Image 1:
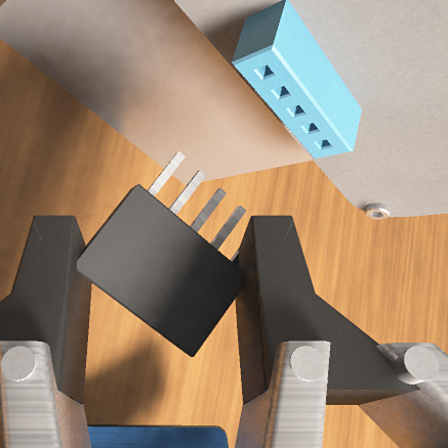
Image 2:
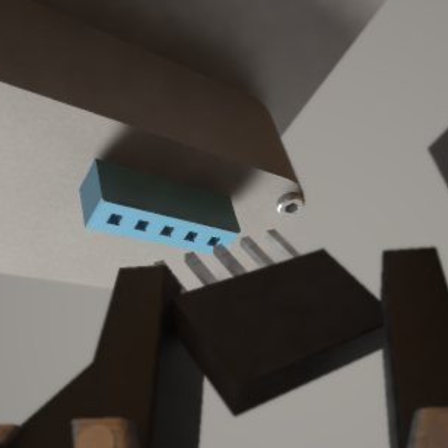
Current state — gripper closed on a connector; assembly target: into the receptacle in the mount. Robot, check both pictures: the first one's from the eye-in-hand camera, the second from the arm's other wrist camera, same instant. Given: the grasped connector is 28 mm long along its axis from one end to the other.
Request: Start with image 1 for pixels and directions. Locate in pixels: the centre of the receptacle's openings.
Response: [296, 111]

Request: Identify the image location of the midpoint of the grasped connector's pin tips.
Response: [222, 191]

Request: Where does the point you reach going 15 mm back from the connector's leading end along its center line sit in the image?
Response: [174, 254]

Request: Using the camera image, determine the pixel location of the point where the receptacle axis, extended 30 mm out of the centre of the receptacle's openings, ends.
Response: [255, 268]

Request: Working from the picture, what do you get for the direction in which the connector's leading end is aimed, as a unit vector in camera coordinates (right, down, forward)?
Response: [0.59, -0.79, 0.15]

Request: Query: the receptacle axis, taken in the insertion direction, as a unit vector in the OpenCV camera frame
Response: [0.30, -0.91, 0.30]

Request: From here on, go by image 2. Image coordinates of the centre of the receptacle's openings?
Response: [168, 231]

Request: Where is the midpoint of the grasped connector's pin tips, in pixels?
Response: [217, 248]

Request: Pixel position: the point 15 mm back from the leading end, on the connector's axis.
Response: [269, 306]

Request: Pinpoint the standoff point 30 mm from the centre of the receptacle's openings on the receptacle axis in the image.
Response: [202, 373]

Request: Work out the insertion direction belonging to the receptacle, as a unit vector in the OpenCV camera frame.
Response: [-0.28, -0.82, 0.50]

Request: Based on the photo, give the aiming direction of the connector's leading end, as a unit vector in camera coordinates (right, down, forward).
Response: [-0.56, -0.62, 0.55]

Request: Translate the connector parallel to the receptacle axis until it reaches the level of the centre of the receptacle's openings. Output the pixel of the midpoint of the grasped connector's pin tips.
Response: [198, 185]

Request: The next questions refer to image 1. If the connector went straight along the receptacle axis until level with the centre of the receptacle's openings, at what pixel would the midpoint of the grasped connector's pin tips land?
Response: [240, 128]

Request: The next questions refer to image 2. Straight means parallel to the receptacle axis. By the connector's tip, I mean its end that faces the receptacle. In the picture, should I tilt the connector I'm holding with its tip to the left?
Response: No

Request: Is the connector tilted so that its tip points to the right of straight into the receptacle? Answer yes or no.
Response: no

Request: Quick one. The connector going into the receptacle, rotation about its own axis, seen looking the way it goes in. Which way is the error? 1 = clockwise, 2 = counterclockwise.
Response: 2

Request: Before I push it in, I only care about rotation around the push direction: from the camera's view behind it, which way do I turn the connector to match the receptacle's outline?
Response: Clockwise

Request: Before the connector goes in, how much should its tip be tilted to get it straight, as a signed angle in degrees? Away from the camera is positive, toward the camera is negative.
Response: -9°

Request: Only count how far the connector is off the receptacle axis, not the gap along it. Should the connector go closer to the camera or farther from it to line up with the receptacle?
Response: Farther

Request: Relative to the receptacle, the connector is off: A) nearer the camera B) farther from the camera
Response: A

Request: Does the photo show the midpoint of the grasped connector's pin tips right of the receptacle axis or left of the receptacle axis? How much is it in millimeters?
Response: 7.3 mm right

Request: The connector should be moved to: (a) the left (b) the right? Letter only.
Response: a

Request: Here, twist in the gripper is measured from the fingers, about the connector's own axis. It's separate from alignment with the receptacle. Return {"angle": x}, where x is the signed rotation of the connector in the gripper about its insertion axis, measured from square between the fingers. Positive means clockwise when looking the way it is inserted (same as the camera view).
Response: {"angle": 19}

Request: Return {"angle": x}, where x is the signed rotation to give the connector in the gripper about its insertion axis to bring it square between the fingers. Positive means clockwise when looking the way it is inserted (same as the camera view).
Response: {"angle": -19}
